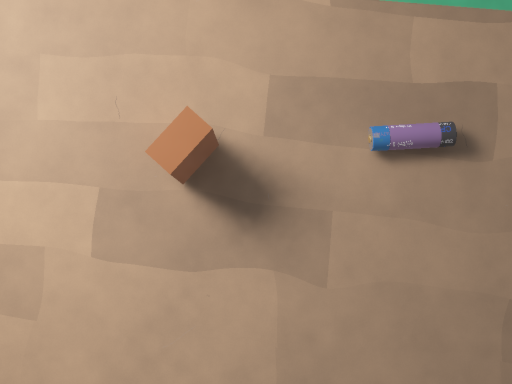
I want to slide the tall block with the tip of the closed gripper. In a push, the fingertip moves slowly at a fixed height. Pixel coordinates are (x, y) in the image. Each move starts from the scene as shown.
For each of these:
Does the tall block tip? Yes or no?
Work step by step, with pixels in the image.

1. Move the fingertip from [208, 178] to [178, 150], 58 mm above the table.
Center of mass: [184, 148]
The push is 58 mm up, and the edge of the base is 13 mm past the center of mass.
Tipping takes table friction over about 0.2, and most tables have more.
Answer: Yes

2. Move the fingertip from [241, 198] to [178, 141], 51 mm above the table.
Center of mass: [184, 148]
The push is 51 mm up, and the edge of the base is 13 mm past the center of mass.
Tipping takes table friction over about 0.3, and most tables have more.
Answer: Yes

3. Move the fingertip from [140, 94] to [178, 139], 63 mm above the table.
Center of mass: [184, 148]
The push is 63 mm up, and the edge of the base is 13 mm past the center of mass.
Tipping takes table friction over about 0.2, and most tables have more.
Answer: Yes

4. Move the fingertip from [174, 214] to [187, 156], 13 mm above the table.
Center of mass: [184, 148]
The push is 13 mm up, and the edge of the base is 26 mm past the center of mass.
Tipping takes table friction over about 2.0, and most tables have less.
Answer: No

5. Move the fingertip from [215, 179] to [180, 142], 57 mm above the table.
Center of mass: [184, 148]
The push is 57 mm up, and the edge of the base is 13 mm past the center of mass.
Tipping takes table friction over about 0.2, and most tables have more.
Answer: Yes
